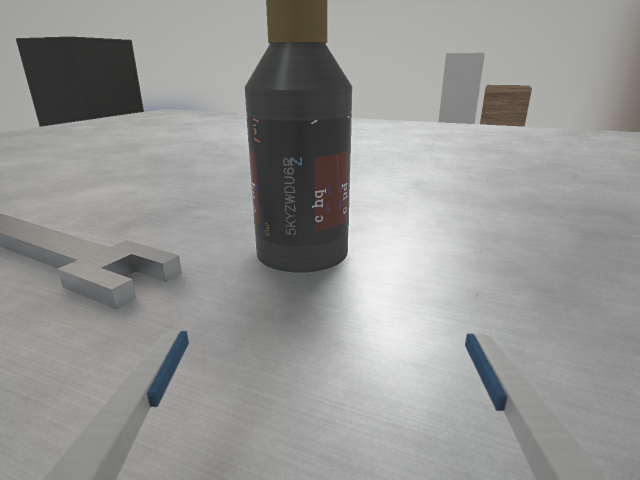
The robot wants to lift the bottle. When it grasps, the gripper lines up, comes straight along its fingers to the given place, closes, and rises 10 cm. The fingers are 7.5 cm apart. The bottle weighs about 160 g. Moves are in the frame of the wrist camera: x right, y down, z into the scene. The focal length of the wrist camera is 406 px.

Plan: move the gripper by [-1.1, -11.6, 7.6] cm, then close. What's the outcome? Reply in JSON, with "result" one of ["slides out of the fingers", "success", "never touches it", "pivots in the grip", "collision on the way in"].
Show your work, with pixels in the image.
Open fingertips: [216, 44] and [380, 44]
Their height above the table: 10.8 cm
Way in: clear.
The fingers overlap it by 0.7 cm from their tips.
They meet a corner or a slope.
That's too steep for friction to hold.
Answer: {"result": "slides out of the fingers"}

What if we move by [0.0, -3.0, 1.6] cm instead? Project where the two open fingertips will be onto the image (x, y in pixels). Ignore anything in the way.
[204, 227] and [446, 228]

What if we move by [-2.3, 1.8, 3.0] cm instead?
[148, 369] and [366, 371]

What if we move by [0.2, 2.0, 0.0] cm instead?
[194, 408] and [471, 411]

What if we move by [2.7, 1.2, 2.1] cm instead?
[293, 356] and [526, 358]

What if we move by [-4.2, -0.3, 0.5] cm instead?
[45, 323] and [308, 325]

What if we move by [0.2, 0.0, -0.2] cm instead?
[193, 338] and [475, 340]

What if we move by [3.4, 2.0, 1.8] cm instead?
[314, 385] and [553, 388]

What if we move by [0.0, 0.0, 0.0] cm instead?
[188, 337] and [465, 340]
